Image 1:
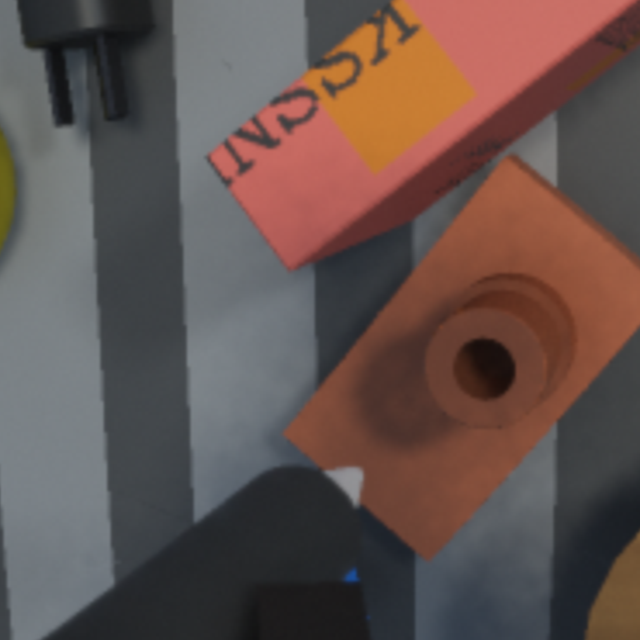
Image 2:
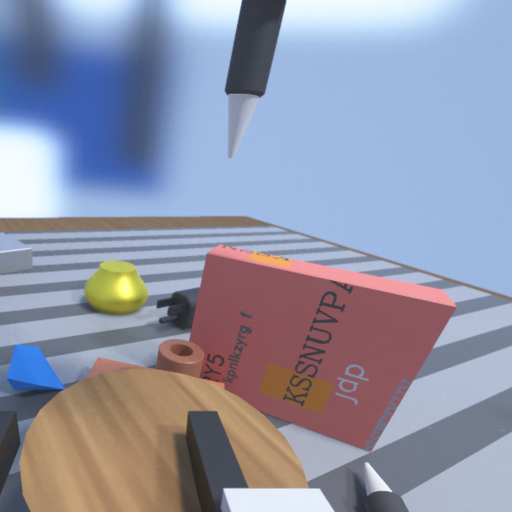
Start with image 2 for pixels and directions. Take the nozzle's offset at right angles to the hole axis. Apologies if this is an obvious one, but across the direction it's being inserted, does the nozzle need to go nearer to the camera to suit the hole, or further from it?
nearer
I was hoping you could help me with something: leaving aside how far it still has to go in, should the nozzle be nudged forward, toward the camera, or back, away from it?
forward
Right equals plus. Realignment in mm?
-4.2 mm
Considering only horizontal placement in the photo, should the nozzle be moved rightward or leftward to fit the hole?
It should be moved leftward.
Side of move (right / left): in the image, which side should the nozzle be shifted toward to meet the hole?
Left
